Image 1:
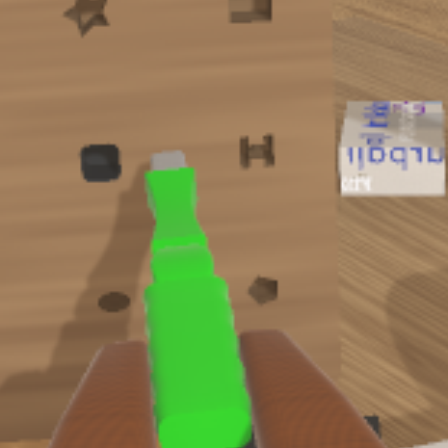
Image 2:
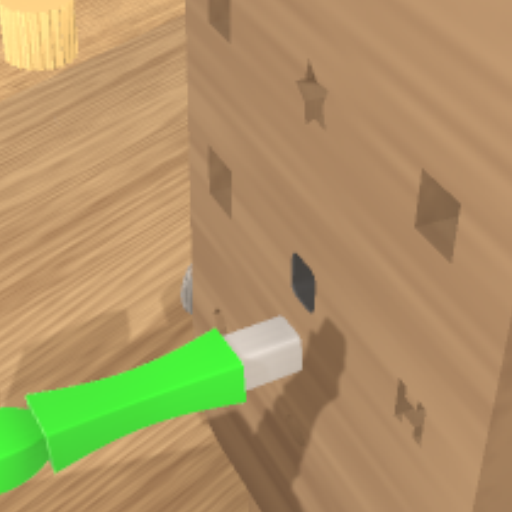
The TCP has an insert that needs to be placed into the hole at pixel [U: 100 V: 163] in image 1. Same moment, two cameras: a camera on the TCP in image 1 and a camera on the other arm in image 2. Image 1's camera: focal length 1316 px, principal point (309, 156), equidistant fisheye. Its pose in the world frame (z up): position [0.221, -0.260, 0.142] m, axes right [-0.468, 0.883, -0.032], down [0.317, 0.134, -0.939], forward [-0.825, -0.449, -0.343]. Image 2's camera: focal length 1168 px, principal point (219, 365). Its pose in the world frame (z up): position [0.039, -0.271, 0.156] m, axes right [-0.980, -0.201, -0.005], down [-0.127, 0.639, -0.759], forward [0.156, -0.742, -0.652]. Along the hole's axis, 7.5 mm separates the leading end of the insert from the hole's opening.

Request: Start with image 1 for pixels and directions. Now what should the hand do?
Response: Swing the insert's rear end 4 degrees towards the camera, pivoting on its tip. Move the insert 11.5 mm left and 2.0 mm away from the camera. Then slide it straight in.
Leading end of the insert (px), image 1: (168, 166)
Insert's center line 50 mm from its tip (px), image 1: (189, 319)
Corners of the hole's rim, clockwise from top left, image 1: (80, 147), (117, 144), (120, 179), (83, 182)
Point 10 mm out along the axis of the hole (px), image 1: (99, 183)
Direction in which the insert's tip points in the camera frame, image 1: [-0.15, -0.40, 0.91]
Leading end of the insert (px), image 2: (291, 342)
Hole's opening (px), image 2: (303, 283)
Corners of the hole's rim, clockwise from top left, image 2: (292, 249), (315, 276), (313, 316), (291, 289)
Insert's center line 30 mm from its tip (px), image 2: (58, 427)
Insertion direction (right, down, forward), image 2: [0.92, -0.26, 0.30]
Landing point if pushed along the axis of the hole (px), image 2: (346, 326)
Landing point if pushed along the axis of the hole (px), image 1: (167, 151)
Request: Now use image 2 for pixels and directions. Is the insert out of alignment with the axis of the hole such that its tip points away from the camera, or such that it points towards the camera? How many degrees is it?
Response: Towards, 2 degrees
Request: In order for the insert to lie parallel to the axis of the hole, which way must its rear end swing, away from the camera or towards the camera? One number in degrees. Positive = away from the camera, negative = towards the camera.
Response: -2
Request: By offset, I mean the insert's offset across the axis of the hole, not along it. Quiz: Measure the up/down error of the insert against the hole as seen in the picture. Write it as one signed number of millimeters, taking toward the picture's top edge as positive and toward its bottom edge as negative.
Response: -6.8 mm
